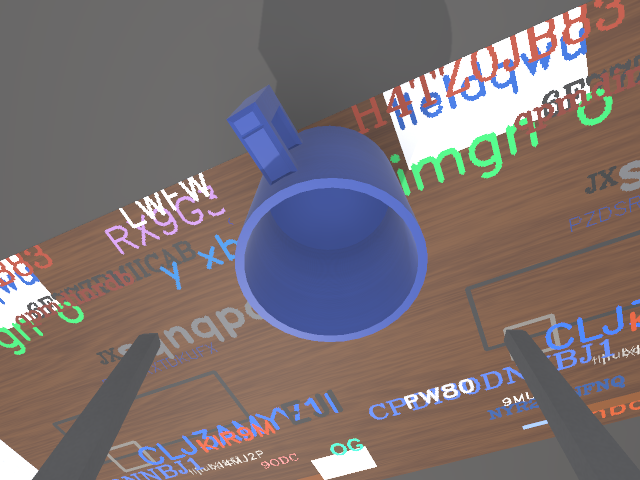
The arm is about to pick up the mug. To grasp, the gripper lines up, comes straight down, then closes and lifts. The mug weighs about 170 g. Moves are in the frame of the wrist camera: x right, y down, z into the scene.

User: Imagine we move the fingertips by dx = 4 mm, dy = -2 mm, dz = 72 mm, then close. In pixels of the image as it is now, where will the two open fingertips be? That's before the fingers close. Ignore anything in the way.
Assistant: (229, 296) and (443, 293)

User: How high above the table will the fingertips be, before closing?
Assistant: 52 mm

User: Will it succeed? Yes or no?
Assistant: No

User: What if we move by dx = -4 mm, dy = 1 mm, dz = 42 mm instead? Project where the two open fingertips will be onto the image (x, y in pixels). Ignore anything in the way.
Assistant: (190, 314) and (444, 311)

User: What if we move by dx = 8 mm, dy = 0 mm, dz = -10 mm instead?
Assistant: (172, 347) and (551, 343)

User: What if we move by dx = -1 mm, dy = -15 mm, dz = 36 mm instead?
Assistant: (193, 274) and (457, 271)

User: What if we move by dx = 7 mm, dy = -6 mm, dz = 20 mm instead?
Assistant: (203, 305) and (498, 302)

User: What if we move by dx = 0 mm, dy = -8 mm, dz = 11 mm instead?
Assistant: (172, 305) and (489, 302)

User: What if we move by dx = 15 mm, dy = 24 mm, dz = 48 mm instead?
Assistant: (242, 370) and (487, 367)

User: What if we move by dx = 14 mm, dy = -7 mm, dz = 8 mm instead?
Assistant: (215, 310) and (540, 307)

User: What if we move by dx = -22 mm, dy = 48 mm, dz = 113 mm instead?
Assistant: (197, 376) and (373, 374)
